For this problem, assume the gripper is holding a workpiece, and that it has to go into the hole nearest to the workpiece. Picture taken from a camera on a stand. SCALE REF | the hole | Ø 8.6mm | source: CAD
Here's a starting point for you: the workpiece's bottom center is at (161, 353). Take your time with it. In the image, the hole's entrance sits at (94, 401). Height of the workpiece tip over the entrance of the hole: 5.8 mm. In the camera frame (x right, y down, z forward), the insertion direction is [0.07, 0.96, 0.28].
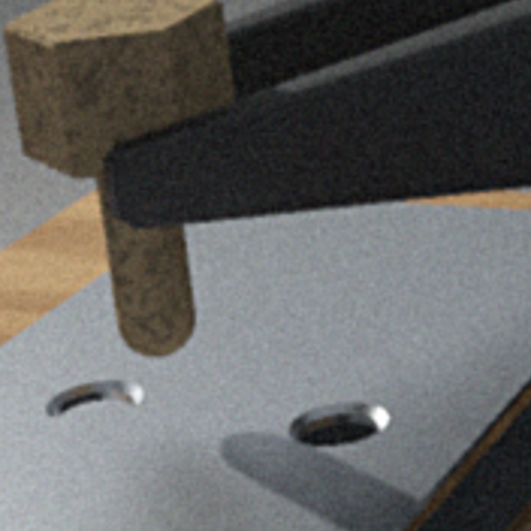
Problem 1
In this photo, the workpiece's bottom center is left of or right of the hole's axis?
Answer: Right
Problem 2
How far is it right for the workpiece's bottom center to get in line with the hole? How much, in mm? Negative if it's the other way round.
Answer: -7.6
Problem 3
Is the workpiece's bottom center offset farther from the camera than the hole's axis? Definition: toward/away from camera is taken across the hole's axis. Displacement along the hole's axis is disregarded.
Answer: No
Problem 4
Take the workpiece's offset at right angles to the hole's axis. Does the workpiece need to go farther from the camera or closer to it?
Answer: Farther from the camera, by 4.0 mm.
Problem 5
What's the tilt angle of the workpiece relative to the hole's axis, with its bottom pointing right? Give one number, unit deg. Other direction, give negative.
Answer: 0
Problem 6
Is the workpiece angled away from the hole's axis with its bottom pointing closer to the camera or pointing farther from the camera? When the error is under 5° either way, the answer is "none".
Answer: none
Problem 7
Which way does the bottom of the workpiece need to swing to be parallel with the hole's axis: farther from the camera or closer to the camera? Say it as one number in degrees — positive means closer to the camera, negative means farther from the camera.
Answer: 0
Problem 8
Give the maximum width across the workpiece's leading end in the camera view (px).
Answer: 36 px
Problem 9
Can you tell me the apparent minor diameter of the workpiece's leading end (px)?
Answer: 14 px
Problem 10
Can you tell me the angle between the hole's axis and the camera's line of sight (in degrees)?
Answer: 66°
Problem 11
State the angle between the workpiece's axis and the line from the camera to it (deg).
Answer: 67°
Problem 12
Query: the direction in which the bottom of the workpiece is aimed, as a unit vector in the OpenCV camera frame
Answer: [0.07, 0.95, 0.29]
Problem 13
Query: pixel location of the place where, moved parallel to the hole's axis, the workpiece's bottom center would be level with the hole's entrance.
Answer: (168, 403)
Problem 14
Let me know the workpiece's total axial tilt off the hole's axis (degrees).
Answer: 0°
